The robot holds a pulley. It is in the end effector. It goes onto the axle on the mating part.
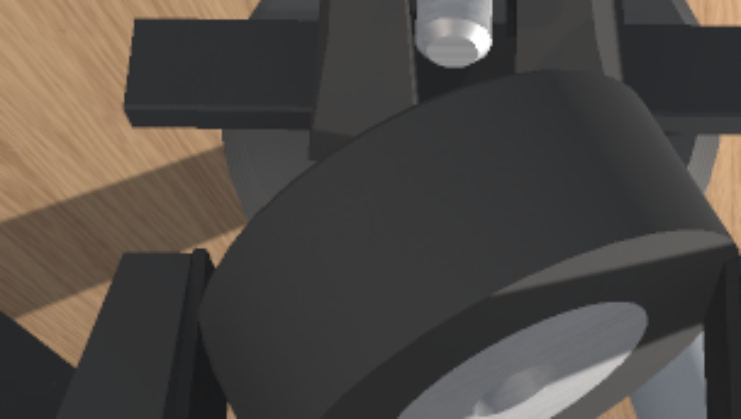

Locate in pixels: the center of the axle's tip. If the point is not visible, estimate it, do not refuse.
[452, 51]
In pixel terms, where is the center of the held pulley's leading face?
[429, 237]
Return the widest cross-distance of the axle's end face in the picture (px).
52 px
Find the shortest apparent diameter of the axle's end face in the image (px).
32 px
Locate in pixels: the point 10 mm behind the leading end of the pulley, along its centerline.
[474, 318]
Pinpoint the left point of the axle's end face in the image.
[426, 50]
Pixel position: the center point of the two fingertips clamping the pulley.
[467, 286]
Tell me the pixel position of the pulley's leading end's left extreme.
[197, 336]
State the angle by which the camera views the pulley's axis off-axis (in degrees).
65°
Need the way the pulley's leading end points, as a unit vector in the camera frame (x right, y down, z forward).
[-0.46, -0.83, 0.31]
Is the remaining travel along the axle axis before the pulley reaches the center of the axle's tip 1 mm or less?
No
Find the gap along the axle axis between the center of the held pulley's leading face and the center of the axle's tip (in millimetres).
22.4 mm
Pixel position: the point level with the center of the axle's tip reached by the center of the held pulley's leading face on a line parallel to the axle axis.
[437, 51]
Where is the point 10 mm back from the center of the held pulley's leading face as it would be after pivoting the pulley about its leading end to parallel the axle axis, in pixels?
[425, 328]
